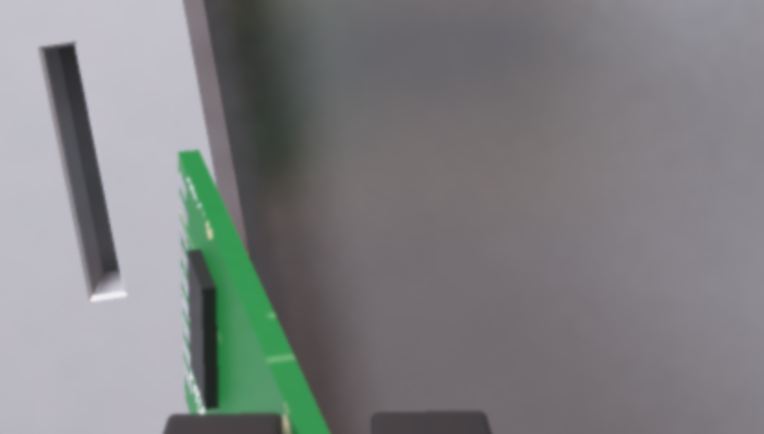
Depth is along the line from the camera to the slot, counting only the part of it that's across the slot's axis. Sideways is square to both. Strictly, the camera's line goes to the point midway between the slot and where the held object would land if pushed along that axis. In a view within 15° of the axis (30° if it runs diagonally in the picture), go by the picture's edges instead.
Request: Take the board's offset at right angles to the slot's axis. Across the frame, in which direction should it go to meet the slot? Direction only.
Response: left
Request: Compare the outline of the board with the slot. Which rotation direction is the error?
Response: Clockwise
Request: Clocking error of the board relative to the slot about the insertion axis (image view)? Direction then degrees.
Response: CW 9 deg
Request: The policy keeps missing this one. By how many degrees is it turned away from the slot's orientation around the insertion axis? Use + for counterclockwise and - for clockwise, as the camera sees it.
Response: -9°
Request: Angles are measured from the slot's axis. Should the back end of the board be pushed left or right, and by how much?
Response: Left, 16°
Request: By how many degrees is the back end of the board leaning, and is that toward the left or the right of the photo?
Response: 16°, toward the right.
